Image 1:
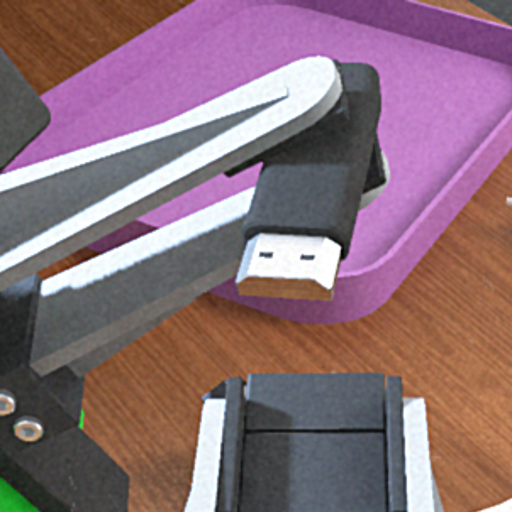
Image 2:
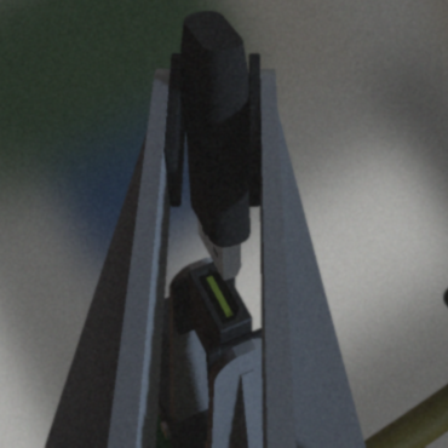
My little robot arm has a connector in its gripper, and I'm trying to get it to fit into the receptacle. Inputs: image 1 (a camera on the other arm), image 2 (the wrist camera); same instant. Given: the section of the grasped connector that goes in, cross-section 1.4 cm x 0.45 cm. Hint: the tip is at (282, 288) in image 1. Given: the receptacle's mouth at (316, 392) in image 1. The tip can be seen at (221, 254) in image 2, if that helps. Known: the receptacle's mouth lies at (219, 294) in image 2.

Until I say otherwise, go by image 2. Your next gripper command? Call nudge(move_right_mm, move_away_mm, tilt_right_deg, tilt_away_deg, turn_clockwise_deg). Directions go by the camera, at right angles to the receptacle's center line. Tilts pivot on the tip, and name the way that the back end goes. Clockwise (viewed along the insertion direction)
nudge(-0.7, 5.5, 0, -10, -3)
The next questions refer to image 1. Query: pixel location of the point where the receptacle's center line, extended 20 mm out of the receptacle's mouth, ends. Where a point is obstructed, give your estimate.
(319, 291)
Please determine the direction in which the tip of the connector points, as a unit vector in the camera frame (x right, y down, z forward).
[-0.17, 0.79, -0.58]
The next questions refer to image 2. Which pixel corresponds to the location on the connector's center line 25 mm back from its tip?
(217, 153)
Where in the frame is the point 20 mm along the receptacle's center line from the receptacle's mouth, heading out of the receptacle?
(217, 239)
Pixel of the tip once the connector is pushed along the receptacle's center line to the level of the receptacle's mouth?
(223, 315)
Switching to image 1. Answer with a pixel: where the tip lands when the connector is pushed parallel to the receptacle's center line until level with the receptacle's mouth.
(276, 400)
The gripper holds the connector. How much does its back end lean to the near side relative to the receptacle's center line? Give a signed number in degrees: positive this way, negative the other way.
4
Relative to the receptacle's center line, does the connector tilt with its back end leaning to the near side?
yes
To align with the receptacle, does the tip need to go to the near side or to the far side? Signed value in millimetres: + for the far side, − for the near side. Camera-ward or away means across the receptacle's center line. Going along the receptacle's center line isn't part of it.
-1.8
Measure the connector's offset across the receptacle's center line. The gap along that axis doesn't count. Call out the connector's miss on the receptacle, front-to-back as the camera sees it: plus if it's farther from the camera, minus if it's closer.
+1.8 mm
